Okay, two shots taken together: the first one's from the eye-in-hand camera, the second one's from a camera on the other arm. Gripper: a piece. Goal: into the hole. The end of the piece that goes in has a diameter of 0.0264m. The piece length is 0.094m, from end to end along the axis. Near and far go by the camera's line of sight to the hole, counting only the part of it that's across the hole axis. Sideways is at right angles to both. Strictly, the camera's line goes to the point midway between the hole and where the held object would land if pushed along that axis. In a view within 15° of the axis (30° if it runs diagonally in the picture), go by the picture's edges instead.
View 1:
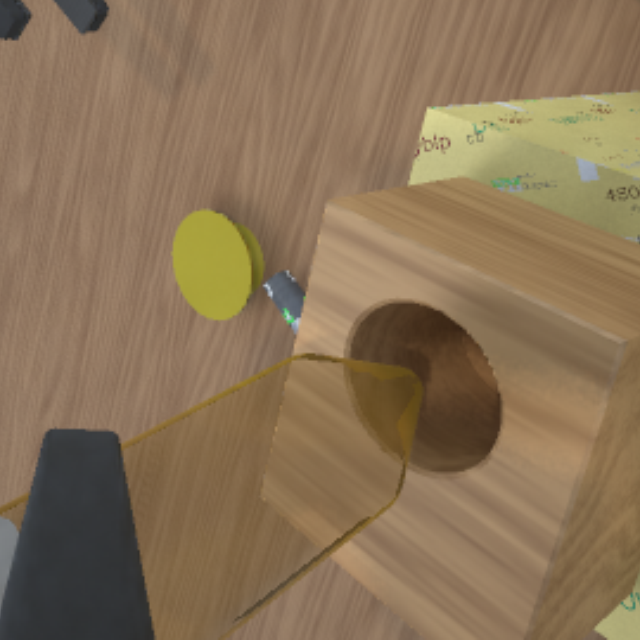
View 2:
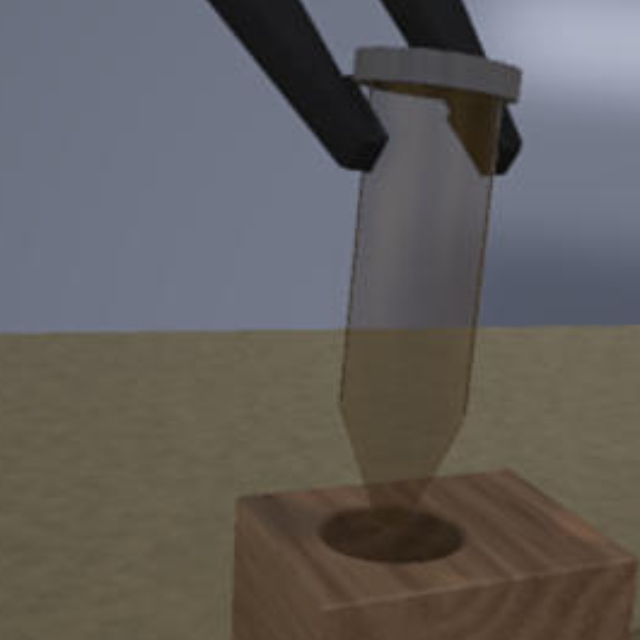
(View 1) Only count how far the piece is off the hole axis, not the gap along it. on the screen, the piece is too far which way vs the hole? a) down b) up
b

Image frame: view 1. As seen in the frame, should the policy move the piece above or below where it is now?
Below

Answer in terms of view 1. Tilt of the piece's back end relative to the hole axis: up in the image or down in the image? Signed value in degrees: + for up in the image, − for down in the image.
-6
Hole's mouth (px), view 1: (417, 386)
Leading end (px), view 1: (405, 385)
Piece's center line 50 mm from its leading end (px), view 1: (224, 502)
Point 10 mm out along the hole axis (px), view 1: (385, 400)
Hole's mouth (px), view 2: (392, 531)
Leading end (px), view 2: (391, 520)
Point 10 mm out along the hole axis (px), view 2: (395, 487)
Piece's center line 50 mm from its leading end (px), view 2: (416, 284)
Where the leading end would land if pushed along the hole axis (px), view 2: (390, 533)
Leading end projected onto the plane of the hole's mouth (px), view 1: (414, 381)

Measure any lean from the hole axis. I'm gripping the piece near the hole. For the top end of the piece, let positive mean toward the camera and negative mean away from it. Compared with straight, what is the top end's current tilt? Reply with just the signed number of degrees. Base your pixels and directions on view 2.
-5

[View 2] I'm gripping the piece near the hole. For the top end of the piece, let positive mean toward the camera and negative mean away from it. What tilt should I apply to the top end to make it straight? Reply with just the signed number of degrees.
5
